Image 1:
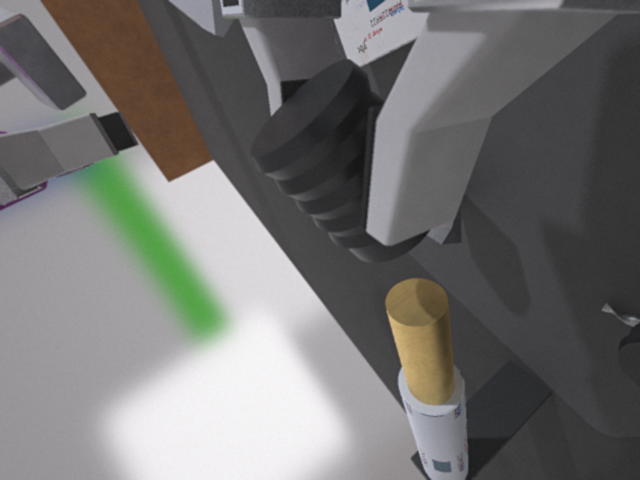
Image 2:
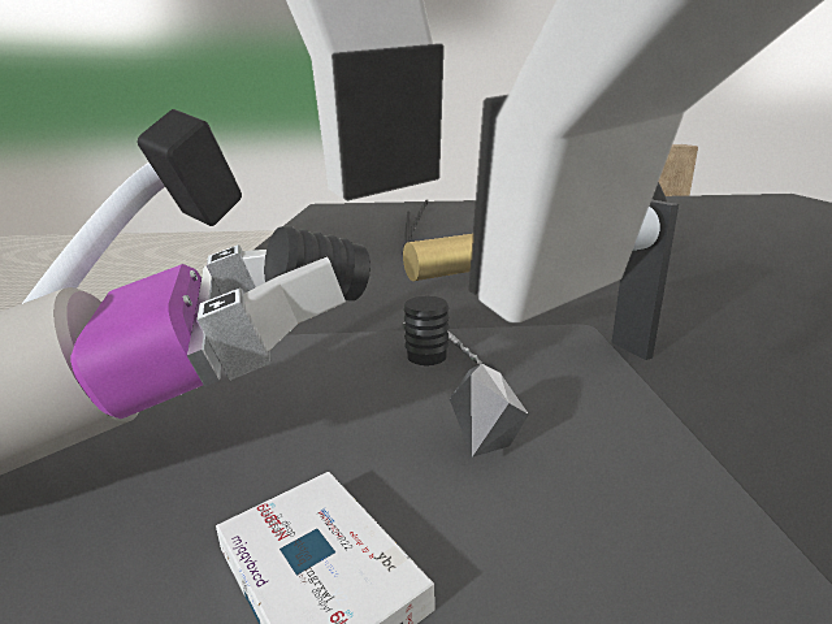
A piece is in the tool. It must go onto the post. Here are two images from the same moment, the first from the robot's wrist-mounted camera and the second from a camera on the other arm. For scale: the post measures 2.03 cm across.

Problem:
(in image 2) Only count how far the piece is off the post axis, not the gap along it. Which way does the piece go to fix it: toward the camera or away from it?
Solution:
Away from the camera, 4.4 mm.
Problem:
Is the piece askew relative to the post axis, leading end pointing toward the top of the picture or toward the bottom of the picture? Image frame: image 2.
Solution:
Down
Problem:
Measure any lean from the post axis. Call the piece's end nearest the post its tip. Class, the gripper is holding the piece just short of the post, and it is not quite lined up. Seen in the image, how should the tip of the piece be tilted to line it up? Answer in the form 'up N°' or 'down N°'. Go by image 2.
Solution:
up 16.5°
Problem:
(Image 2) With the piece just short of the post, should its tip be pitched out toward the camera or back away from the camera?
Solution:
Out toward the camera
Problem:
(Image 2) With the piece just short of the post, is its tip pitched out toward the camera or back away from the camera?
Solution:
Back away from the camera
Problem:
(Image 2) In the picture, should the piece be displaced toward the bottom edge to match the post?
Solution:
No
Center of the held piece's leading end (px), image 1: x=391, y=222
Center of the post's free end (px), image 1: x=415, y=300
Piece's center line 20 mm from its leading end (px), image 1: x=351, y=173
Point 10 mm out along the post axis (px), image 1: x=412, y=280
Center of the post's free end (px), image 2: x=410, y=261
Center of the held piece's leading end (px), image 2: x=355, y=272
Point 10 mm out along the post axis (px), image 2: x=392, y=264
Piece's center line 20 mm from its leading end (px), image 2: x=318, y=266
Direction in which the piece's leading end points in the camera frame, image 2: [0.80, 0.11, 0.59]
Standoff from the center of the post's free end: 31.4 mm
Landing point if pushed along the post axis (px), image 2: x=414, y=263
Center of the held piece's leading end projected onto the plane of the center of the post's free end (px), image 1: x=405, y=293
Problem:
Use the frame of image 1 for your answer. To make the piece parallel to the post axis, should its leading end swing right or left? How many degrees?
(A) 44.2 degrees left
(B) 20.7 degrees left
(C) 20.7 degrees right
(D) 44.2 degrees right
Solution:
B
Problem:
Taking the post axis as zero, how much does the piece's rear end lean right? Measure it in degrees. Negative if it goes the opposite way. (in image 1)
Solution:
-20.7
